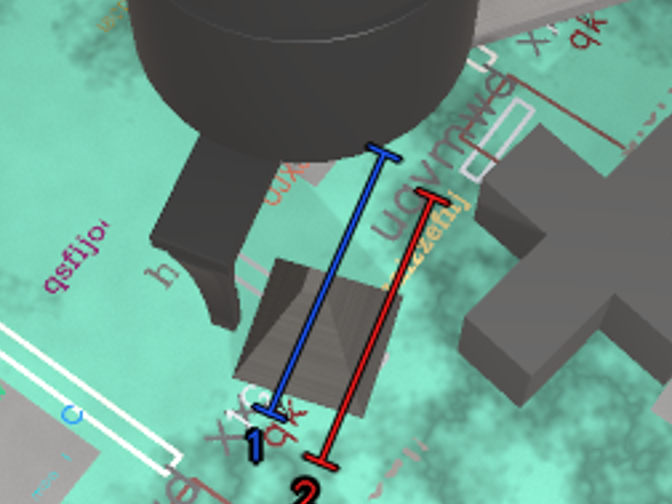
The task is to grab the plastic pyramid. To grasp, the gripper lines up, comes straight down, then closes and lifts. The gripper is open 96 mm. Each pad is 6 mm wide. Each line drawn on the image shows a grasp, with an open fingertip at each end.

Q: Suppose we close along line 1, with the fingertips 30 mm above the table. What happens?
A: It's held firmly, and lifts cleanly.
